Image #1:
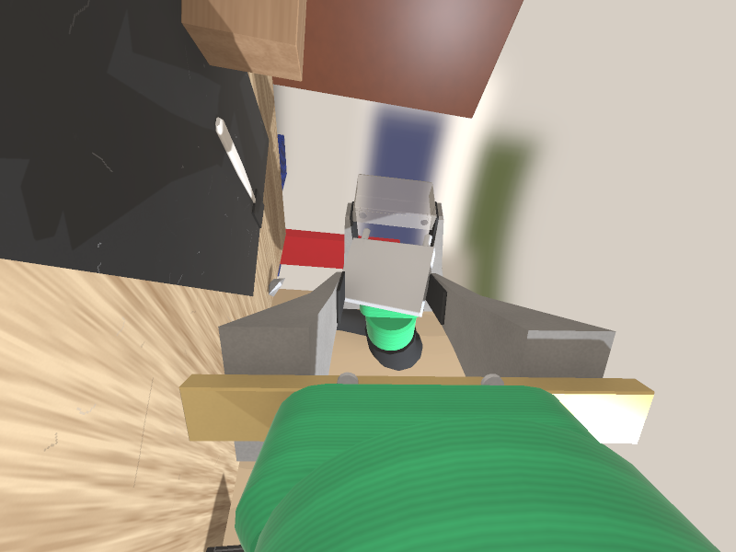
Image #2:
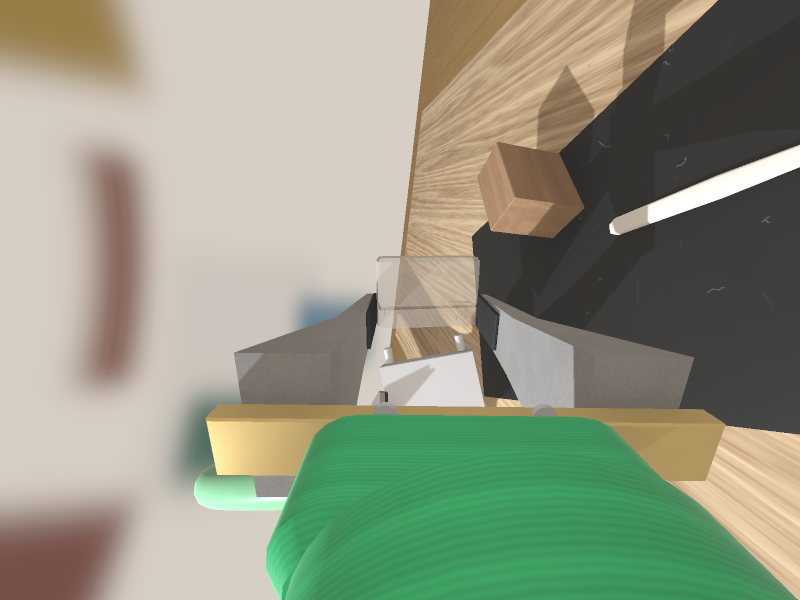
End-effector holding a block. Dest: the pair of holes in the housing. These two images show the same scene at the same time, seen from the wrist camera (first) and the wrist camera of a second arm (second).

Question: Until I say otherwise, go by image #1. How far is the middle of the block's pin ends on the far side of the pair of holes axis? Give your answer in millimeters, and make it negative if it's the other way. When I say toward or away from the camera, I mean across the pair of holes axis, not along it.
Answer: +2
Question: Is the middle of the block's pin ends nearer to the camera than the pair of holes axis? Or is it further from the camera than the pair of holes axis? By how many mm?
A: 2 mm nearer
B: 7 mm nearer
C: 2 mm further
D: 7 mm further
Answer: C
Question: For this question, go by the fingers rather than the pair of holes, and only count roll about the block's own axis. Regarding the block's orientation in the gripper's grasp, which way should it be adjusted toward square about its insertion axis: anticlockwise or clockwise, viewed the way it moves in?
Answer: Clockwise
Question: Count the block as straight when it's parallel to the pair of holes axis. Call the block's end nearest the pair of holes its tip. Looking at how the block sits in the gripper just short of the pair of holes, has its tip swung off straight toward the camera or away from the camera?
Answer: Its tip has swung 16.1° toward the camera.
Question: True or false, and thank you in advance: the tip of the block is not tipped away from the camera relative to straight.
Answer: True
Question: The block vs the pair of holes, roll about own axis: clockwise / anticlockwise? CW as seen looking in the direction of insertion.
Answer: anticlockwise
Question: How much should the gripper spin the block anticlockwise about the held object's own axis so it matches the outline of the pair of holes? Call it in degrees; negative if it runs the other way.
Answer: -18.3
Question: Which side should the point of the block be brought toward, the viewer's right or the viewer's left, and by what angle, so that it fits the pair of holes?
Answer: The viewer's left, 12.8°
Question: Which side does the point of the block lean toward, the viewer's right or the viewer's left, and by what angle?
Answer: The viewer's right, 12.8°
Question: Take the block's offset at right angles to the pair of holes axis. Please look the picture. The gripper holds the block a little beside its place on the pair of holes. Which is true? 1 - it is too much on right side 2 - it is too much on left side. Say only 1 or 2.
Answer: 1
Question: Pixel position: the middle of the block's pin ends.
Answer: (396, 232)
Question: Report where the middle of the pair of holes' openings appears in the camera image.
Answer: (393, 219)
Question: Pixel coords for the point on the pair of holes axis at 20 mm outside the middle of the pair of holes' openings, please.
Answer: (393, 241)
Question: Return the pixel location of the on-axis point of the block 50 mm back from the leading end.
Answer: (377, 305)
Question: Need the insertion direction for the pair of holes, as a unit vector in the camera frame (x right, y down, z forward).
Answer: [0.07, -0.81, 0.58]
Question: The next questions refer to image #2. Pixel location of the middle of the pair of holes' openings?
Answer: (425, 323)
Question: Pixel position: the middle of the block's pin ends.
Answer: (421, 341)
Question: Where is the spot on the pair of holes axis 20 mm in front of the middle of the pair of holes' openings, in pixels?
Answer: (424, 355)
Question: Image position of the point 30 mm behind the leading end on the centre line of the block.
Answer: (433, 393)
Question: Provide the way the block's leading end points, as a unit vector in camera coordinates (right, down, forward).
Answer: [-0.21, -0.98, 0.03]
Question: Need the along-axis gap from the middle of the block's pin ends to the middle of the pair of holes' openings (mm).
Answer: 10 mm
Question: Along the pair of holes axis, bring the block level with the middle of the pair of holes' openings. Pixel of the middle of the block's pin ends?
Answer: (422, 324)
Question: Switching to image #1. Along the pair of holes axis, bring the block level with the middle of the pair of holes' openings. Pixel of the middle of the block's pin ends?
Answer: (396, 221)
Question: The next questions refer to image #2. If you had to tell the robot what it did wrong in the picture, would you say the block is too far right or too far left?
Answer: I'd say it's too far left.
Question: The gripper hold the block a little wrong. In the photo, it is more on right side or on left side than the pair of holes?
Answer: Left side
